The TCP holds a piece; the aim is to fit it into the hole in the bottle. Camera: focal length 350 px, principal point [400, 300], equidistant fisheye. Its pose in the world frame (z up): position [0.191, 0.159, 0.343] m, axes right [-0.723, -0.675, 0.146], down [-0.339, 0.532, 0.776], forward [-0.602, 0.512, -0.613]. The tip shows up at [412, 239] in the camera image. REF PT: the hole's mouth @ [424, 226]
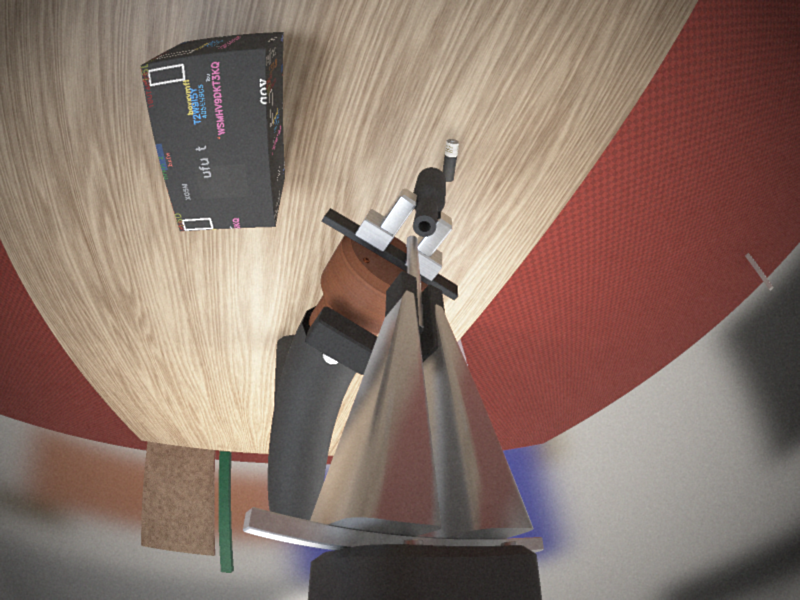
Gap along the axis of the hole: 0.7 mm
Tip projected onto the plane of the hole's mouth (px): [412, 239]

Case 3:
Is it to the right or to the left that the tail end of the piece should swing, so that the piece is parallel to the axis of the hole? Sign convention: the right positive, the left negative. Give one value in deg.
-7.8

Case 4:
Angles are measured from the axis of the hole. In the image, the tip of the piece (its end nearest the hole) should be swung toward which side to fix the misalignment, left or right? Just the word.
right

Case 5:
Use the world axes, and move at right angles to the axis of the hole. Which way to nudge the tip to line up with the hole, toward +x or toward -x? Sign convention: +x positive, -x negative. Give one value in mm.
1.0

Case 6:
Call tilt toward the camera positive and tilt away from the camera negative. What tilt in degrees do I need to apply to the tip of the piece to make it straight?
-3.4°

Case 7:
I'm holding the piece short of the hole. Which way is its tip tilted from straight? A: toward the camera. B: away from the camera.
A

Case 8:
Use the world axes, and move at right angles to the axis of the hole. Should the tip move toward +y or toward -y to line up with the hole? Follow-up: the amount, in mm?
12.1 mm -y

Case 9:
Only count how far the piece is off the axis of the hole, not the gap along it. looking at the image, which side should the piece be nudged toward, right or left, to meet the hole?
right

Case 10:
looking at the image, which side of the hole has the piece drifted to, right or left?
left

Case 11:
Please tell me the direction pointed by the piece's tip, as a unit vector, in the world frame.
[-0.22, 0.03, -0.97]

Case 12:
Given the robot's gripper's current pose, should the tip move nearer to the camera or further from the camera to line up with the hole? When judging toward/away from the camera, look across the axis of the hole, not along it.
Nearer

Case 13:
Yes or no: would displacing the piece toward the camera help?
Yes

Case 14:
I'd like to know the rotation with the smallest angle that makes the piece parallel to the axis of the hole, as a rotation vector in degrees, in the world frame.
[-2, 8, 1]
